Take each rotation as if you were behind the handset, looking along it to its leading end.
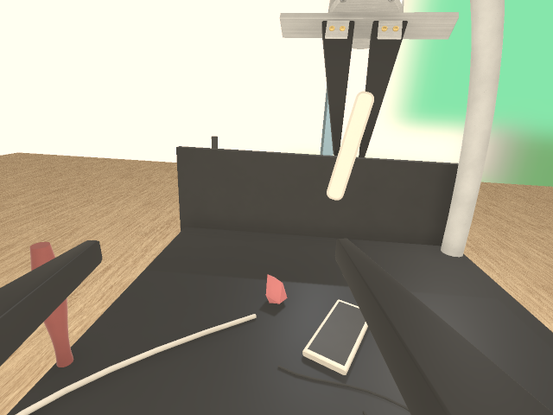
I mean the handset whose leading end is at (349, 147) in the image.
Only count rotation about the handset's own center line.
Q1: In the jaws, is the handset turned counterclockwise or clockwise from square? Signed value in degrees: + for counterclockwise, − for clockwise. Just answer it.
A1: 10.7
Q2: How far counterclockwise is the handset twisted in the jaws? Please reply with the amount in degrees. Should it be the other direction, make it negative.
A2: 10.7
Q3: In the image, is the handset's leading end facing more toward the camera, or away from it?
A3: toward
